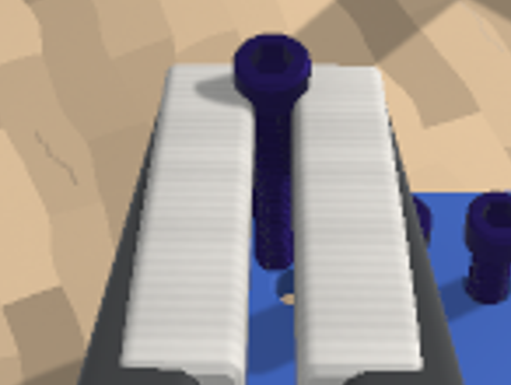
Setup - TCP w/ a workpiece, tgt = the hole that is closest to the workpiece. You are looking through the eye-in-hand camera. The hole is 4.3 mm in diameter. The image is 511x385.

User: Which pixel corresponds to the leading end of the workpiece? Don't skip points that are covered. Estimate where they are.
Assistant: (275, 255)

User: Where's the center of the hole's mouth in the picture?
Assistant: (295, 284)

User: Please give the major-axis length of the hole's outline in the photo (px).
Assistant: 44 px

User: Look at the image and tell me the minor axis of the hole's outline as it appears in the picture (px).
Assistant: 36 px

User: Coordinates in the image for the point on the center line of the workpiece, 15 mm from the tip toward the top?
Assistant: (273, 158)

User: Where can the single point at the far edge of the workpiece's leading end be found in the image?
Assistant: (275, 237)

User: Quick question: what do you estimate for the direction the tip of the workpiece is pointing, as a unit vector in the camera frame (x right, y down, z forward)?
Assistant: [0.02, 0.68, 0.74]

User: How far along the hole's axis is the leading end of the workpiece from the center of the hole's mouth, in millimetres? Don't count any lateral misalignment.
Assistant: 7 mm

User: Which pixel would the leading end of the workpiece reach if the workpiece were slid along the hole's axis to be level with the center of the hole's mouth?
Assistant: (274, 296)

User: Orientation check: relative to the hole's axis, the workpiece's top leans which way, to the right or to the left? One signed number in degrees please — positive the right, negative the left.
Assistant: -1

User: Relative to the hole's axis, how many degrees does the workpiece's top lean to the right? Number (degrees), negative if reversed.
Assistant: -1

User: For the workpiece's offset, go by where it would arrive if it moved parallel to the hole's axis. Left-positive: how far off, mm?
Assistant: 2 mm

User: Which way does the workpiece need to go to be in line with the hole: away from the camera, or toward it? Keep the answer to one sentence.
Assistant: It needs to go away from the camera.

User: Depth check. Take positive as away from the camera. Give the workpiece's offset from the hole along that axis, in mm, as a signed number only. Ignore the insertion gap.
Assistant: -1

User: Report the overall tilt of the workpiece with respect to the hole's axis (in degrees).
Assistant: 4°
